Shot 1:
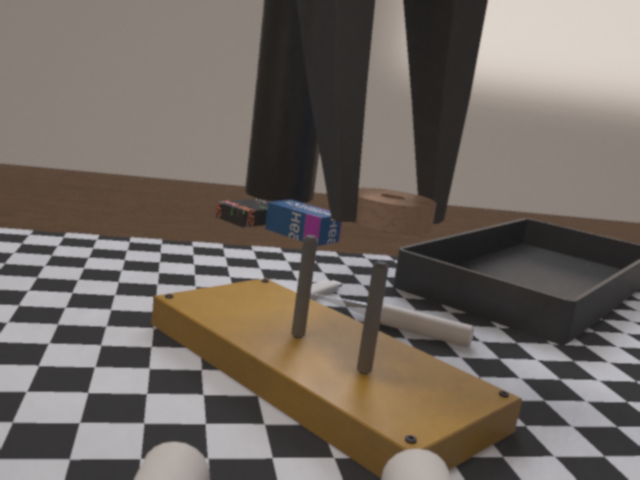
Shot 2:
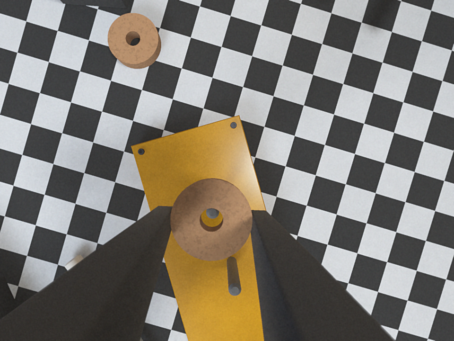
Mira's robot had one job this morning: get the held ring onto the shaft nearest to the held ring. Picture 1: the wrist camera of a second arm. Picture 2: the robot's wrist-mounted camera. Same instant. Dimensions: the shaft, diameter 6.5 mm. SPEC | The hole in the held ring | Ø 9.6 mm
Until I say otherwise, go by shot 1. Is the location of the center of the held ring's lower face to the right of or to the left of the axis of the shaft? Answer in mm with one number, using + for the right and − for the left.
0.4
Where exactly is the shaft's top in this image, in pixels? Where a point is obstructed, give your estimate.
[381, 262]
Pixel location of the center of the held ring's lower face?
[388, 223]
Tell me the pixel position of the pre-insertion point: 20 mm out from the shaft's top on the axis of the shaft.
[389, 213]
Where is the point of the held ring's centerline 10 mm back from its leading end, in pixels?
[392, 198]
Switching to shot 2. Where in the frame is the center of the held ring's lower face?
[212, 215]
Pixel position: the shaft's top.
[212, 212]
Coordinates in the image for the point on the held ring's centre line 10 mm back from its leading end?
[211, 219]
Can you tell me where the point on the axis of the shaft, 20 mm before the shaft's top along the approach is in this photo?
[211, 219]
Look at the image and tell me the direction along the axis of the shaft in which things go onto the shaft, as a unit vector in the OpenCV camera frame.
[-0.01, -0.02, 1.00]
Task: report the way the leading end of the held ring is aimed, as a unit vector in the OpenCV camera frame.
[-0.01, -0.02, 1.00]
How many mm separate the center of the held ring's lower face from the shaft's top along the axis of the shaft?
16.2 mm
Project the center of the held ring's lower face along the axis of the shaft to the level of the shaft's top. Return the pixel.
[213, 210]
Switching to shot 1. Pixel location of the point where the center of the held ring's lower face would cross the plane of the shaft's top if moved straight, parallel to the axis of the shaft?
[382, 263]
